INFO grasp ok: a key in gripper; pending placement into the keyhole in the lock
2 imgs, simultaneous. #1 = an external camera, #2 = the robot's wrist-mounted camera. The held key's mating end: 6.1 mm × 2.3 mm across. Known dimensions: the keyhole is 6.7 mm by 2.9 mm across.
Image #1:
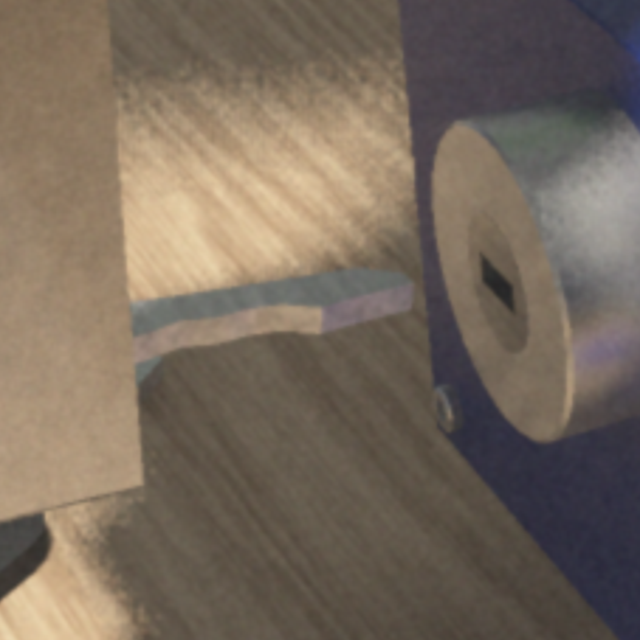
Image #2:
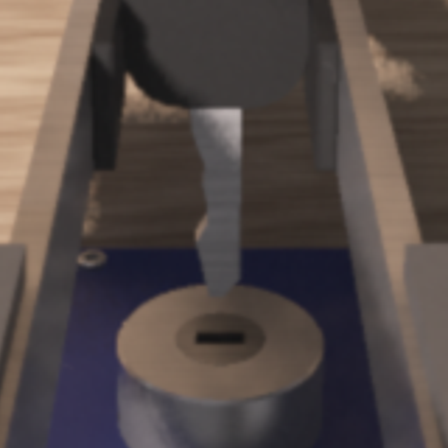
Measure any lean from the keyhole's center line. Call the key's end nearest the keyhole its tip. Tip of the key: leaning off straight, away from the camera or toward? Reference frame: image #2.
Away
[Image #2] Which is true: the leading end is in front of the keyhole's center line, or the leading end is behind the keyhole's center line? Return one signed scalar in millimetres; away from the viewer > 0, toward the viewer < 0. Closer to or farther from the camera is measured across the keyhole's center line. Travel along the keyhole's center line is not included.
-1.9
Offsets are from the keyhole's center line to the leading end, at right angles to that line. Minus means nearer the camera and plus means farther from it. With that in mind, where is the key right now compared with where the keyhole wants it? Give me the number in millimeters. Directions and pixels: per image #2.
-1.9 mm
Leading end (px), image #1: [408, 291]
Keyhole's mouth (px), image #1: [497, 283]
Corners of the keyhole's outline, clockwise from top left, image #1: [480, 250], [513, 285], [515, 316], [482, 281]
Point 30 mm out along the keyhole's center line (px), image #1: [153, 380]
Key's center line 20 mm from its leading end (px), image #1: [174, 327]
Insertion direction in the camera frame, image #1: [0.90, -0.26, 0.35]
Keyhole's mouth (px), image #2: [220, 338]
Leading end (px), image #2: [216, 291]
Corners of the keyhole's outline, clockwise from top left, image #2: [195, 331], [245, 331], [245, 344], [195, 344]
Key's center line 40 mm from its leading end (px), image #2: [215, 18]
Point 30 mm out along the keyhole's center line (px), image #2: [220, 129]
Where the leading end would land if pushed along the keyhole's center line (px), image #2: [216, 346]
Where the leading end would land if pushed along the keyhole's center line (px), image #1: [498, 265]
